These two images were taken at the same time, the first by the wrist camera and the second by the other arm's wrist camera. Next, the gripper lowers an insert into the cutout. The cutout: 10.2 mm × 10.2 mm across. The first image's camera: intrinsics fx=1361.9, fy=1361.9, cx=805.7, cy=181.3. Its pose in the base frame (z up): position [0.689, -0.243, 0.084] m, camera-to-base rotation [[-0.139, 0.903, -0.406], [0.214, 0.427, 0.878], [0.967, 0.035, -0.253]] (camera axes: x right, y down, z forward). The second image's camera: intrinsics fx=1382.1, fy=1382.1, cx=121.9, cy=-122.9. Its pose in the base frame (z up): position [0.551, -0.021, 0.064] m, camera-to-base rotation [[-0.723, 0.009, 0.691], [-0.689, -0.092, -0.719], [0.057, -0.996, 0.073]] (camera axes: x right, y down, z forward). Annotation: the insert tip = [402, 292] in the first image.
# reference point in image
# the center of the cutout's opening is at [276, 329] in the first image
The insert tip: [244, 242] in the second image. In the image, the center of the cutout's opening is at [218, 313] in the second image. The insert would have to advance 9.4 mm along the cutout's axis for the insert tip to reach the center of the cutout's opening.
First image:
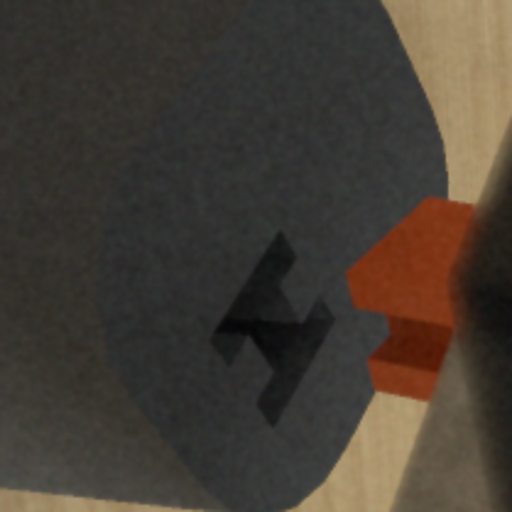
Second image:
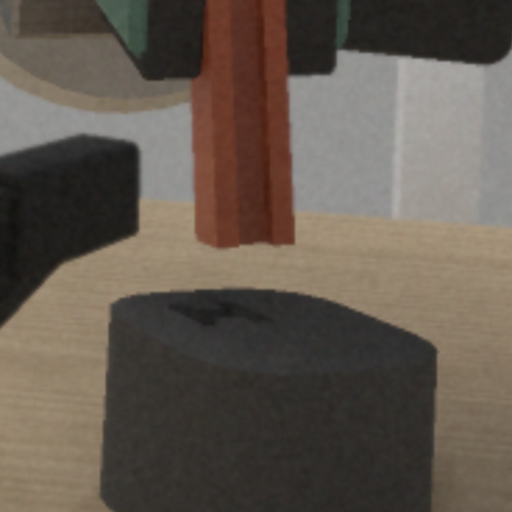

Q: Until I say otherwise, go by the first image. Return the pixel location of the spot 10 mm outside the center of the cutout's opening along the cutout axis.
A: [400, 338]
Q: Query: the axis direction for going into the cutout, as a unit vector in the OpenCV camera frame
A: [-0.97, -0.04, 0.25]
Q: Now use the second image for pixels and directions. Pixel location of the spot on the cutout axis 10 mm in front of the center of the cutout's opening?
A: [223, 233]
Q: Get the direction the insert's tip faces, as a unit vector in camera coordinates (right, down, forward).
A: [0.03, 0.99, -0.15]
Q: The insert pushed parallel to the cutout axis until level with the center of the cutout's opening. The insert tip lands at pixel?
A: [240, 318]
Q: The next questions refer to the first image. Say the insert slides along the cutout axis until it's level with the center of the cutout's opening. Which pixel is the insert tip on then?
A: [287, 285]
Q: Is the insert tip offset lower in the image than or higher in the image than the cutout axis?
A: higher
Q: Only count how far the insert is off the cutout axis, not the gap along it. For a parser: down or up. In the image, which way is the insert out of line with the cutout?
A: up
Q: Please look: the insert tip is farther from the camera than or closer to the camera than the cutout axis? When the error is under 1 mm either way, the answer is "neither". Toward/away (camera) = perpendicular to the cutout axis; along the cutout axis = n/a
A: neither
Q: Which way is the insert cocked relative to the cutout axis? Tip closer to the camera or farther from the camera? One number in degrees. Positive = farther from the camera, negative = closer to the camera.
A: 2
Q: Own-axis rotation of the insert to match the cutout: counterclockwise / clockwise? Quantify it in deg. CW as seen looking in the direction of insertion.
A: 15° counterclockwise
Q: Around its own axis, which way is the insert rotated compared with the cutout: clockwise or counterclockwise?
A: clockwise
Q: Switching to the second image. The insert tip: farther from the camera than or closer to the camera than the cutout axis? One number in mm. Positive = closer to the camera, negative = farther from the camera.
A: 1.8
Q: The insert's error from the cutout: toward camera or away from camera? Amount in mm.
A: Toward camera, 1.8 mm.
